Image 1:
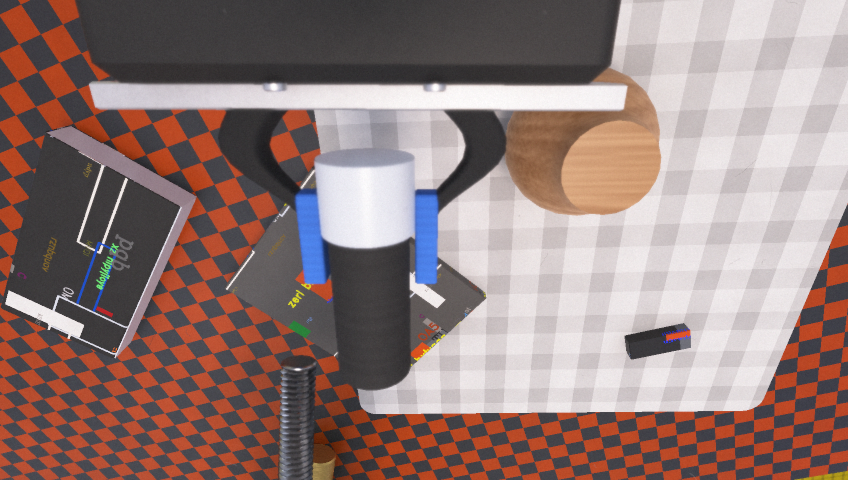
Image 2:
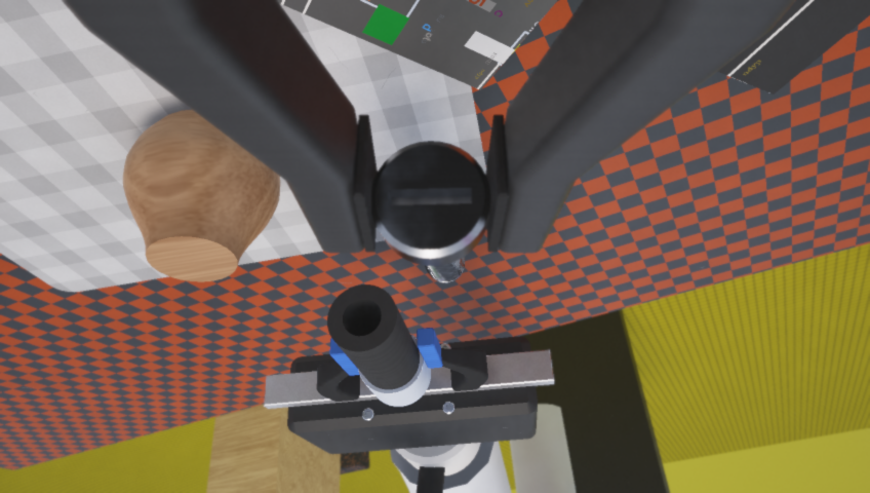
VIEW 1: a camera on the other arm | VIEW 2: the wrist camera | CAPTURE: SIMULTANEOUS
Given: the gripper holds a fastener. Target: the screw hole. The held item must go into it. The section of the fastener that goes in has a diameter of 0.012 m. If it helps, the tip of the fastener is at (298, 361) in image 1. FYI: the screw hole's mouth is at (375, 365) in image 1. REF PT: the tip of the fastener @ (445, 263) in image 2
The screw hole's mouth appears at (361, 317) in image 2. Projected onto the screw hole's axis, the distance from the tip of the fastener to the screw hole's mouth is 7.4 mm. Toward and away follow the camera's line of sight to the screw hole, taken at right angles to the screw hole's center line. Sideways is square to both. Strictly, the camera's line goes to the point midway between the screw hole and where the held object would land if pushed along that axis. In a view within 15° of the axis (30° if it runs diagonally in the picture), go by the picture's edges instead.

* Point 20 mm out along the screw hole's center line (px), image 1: (377, 415)
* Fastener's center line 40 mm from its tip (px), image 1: (295, 471)
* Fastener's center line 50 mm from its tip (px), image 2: (436, 225)
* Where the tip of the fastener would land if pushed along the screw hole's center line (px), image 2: (448, 274)
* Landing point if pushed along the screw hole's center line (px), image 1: (296, 342)

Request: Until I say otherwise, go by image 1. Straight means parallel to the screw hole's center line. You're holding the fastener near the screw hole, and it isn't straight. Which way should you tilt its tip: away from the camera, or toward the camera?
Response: toward

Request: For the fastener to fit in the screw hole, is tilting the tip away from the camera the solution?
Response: No

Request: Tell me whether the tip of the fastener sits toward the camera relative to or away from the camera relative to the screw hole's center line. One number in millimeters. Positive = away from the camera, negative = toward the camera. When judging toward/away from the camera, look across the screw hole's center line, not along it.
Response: 18

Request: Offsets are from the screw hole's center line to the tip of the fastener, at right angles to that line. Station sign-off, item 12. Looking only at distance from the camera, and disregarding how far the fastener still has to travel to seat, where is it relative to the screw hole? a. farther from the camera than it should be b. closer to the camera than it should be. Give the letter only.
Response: a

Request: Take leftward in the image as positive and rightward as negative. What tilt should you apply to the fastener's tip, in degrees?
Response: 7.1°

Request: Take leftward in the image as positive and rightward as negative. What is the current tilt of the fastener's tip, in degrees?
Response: -7.1°

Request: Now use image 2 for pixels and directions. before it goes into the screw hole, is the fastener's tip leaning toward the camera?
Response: no

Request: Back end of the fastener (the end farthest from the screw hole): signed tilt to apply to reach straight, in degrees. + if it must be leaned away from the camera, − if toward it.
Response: 16.4°
